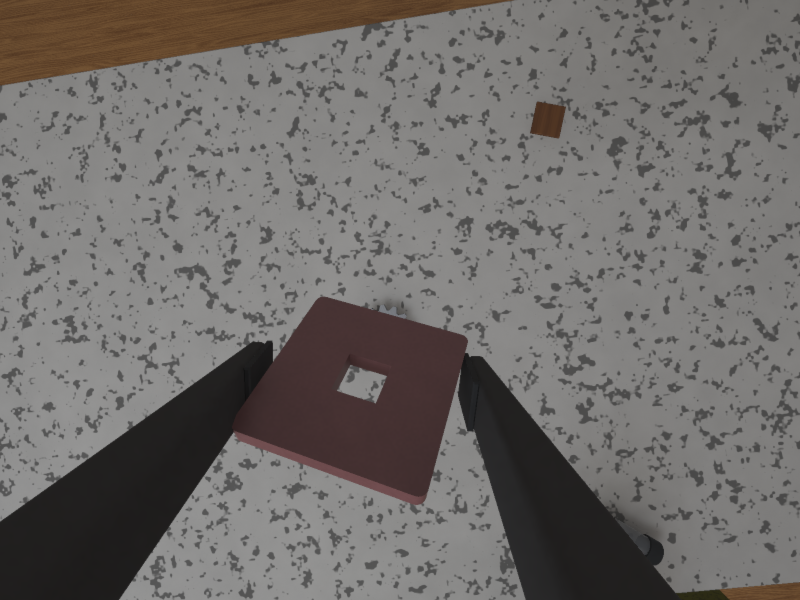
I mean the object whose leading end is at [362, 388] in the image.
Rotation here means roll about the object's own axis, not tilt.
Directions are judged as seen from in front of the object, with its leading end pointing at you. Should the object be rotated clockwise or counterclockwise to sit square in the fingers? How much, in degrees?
16 degrees clockwise

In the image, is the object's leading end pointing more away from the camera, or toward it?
Away
